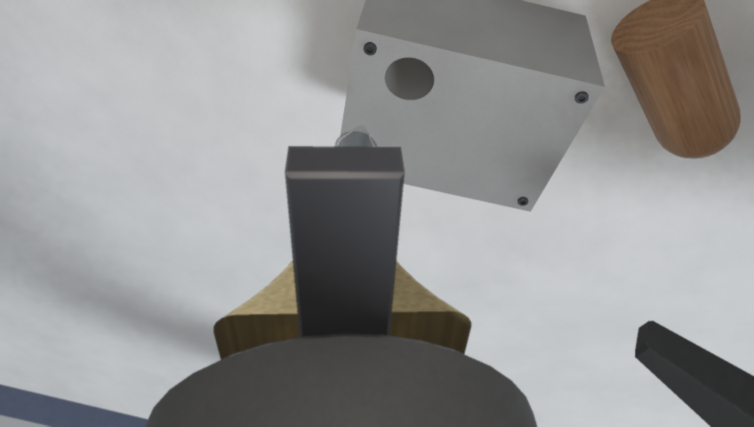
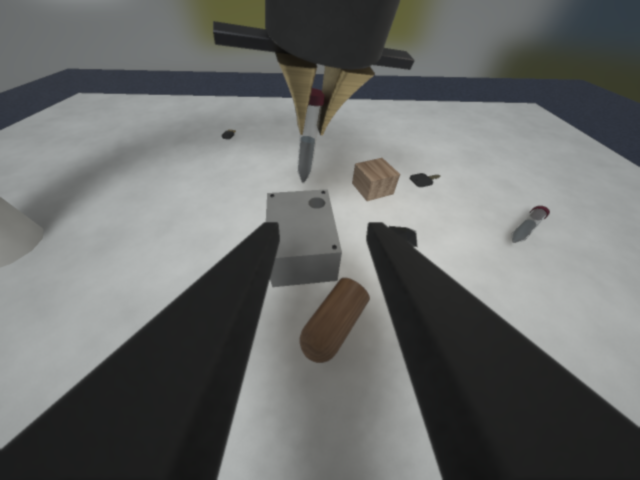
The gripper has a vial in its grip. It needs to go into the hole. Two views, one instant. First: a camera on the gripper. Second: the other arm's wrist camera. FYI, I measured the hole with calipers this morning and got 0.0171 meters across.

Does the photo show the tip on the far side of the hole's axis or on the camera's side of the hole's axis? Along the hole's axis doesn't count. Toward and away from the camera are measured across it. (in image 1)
Far side
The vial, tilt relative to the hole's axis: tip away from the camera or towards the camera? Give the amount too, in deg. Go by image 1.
Away, 8°
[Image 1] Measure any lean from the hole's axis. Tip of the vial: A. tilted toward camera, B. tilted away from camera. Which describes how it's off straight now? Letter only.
B
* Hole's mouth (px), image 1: [409, 79]
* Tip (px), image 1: [361, 129]
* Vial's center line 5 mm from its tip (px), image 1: [359, 137]
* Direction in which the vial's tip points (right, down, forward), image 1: [0.10, -0.64, 0.76]
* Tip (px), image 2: [303, 182]
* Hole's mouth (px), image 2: [316, 202]
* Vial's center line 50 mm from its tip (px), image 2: [308, 130]
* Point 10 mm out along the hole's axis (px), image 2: [316, 194]
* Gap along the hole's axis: 16.6 mm
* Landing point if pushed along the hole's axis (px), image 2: [303, 195]
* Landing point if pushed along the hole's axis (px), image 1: [368, 100]
